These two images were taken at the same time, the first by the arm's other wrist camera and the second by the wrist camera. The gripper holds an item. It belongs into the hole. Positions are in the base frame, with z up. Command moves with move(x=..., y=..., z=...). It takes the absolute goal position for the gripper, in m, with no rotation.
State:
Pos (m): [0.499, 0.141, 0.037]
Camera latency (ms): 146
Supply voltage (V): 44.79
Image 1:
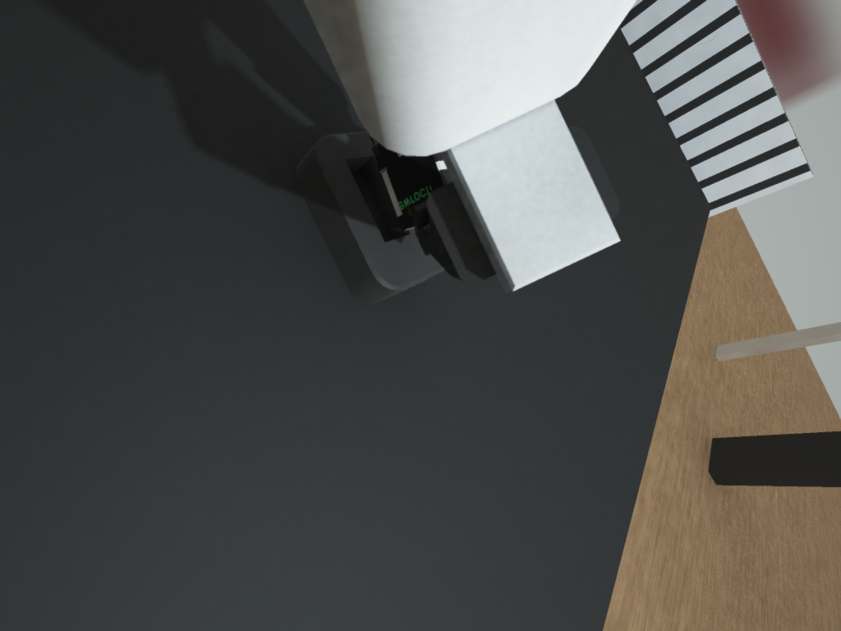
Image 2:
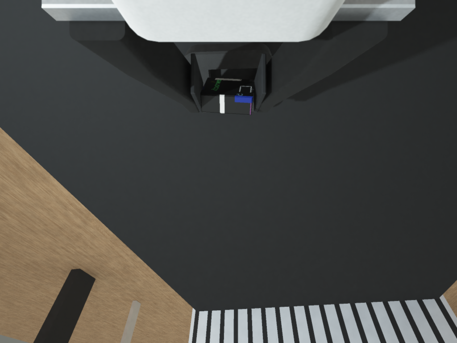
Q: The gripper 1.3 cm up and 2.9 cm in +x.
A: move(x=0.528, y=0.141, z=0.050)
